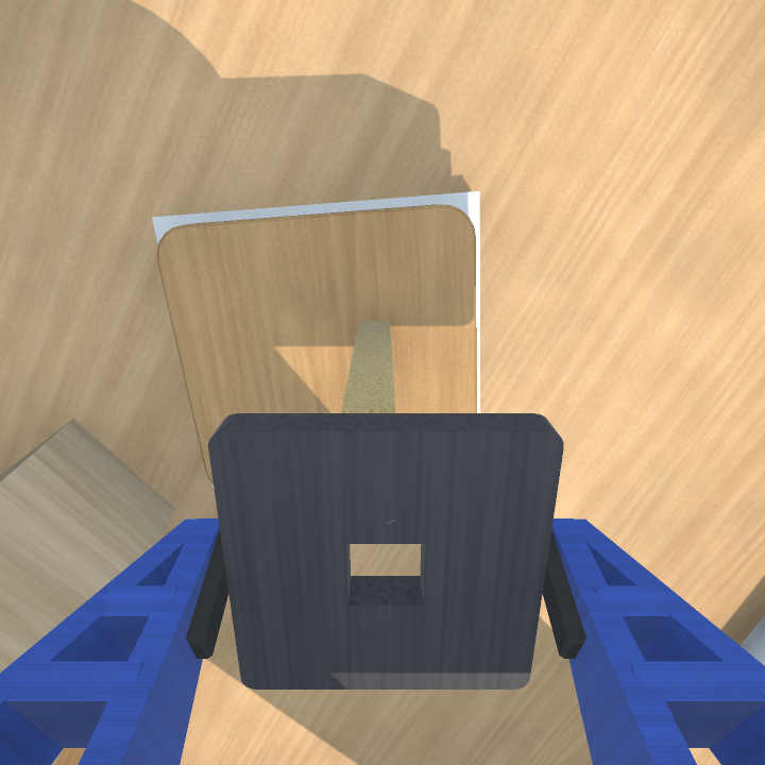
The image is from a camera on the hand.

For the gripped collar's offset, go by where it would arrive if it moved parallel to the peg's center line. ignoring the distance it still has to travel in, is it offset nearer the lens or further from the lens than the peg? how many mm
further from the lens, 11.0 mm

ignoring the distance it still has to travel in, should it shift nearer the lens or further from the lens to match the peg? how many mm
nearer the lens, 11.0 mm

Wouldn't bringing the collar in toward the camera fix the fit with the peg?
Yes

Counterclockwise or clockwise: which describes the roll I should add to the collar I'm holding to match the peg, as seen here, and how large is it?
Counterclockwise, 4°.

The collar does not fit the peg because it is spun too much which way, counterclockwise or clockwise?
clockwise

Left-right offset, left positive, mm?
-2.4 mm

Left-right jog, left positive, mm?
2.4 mm
